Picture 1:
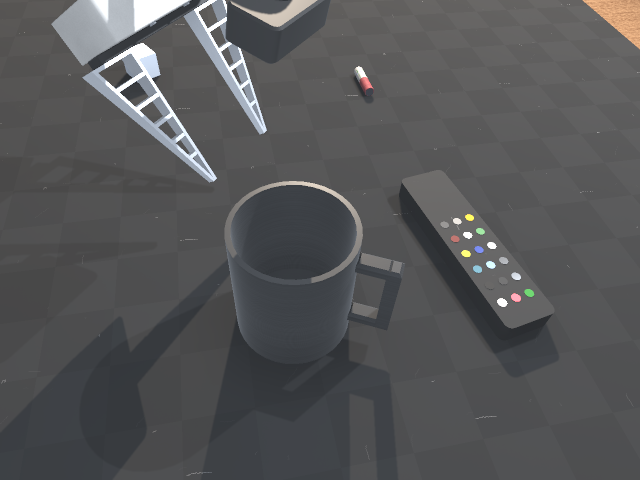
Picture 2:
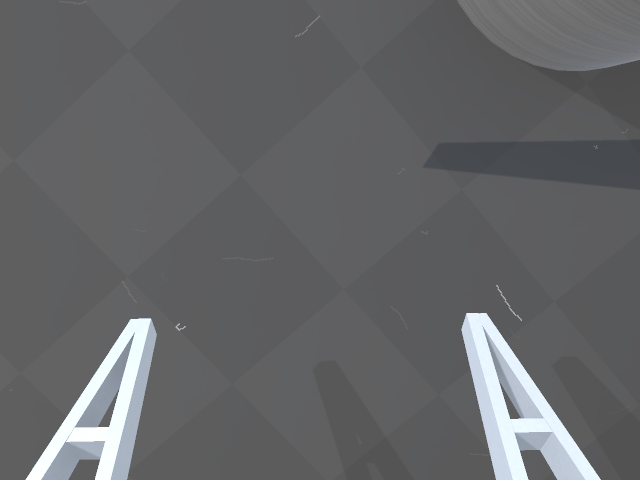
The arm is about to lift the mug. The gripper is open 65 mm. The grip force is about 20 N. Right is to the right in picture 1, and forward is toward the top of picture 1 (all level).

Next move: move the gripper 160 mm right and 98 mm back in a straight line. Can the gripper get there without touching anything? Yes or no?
No
